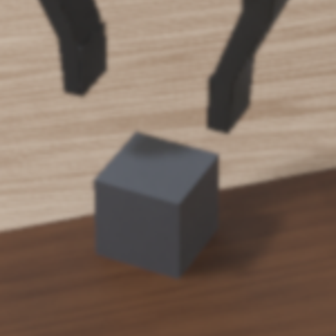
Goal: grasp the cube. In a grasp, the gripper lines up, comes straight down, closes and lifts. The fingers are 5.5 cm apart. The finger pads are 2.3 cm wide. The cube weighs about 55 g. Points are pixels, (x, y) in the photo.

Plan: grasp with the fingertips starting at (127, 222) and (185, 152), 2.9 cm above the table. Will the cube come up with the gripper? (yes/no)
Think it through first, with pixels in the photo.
Way in: clear.
The fingers overlap it by 1.0 cm from their tips.
Width at the pads: 3.9 cm
Once gripped, the pads press on it head-on.
Weight: about 55 g
Center of mass: (157, 204), 0.0 cm horizontally from the middle of where it's gripped
The pads can hold that.
Answer: yes
